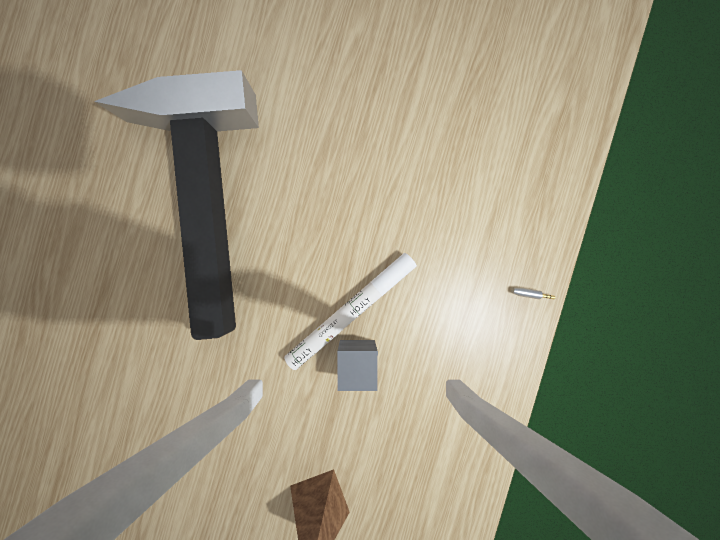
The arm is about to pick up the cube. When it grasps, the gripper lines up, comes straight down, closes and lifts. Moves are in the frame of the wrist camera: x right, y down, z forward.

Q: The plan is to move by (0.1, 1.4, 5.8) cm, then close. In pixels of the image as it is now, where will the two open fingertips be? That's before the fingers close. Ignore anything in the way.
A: (292, 373) and (423, 373)

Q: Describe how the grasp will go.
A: The fingers miss it, and close on air.
